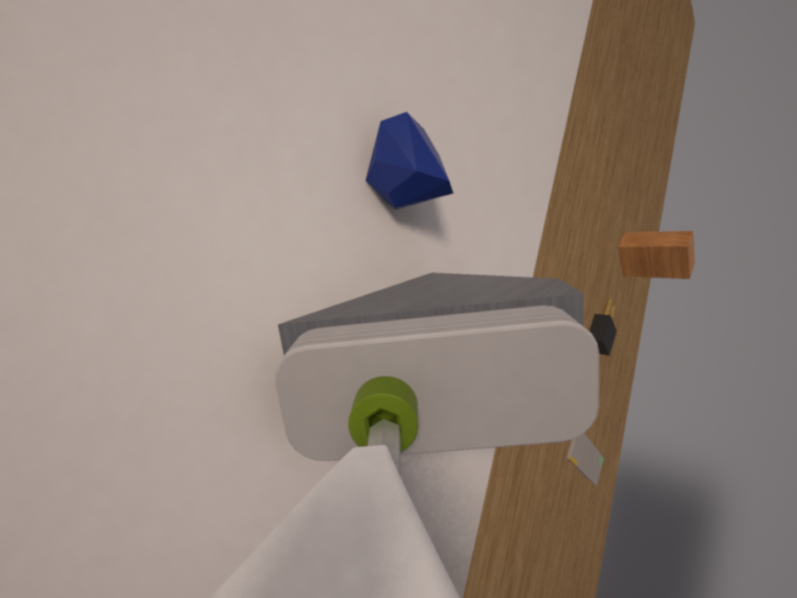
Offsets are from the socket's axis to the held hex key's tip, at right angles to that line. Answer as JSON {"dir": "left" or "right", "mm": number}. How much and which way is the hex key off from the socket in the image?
{"dir": "right", "mm": 0.8}
